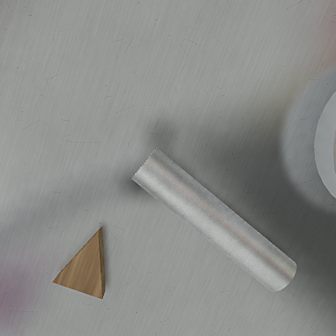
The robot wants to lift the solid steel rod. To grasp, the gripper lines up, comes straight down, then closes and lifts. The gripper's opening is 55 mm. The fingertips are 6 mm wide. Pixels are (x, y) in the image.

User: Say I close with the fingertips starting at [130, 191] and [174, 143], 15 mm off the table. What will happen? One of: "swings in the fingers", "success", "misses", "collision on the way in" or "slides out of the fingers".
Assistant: swings in the fingers
